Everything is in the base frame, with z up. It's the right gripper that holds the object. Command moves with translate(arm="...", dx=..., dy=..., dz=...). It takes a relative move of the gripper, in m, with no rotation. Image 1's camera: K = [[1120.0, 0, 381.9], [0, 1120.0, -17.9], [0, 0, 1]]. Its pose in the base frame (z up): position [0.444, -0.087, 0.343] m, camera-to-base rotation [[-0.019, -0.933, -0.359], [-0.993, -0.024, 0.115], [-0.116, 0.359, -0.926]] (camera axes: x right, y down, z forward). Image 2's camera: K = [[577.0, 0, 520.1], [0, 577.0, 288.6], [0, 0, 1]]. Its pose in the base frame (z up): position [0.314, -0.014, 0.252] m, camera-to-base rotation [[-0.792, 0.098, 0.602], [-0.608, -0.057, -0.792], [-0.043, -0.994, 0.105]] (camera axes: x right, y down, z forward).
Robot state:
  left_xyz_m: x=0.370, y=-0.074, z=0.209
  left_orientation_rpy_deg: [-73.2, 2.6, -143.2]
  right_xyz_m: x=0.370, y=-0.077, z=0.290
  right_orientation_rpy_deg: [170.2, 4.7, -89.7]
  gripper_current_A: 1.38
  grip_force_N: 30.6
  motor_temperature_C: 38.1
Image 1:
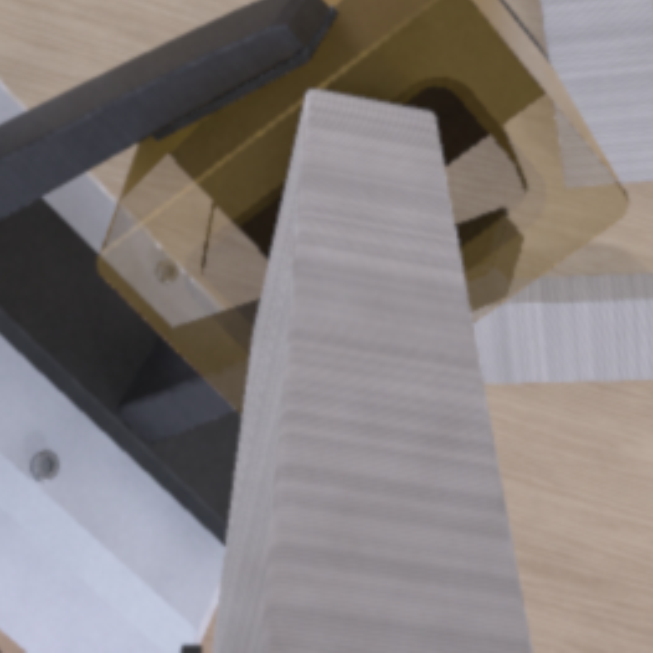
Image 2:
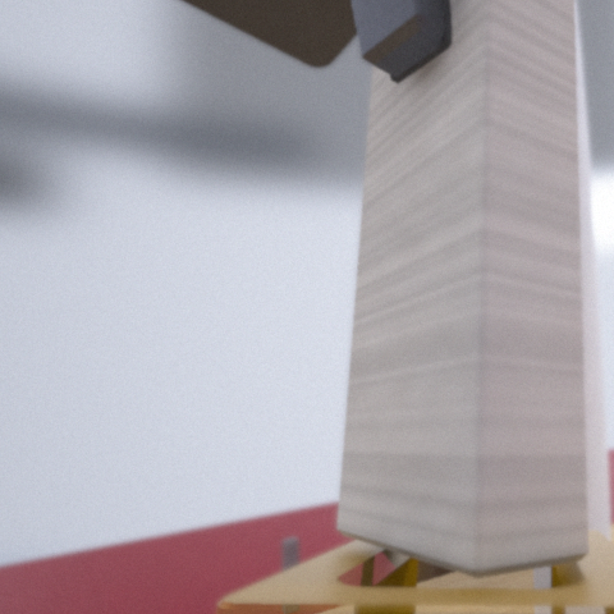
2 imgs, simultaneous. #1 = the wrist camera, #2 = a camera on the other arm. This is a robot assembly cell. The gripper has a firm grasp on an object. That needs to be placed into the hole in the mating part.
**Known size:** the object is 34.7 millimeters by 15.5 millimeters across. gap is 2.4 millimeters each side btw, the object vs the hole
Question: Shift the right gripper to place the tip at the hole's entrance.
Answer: translate(arm="right", dx=-0.002, dy=-0.003, dz=-0.001)
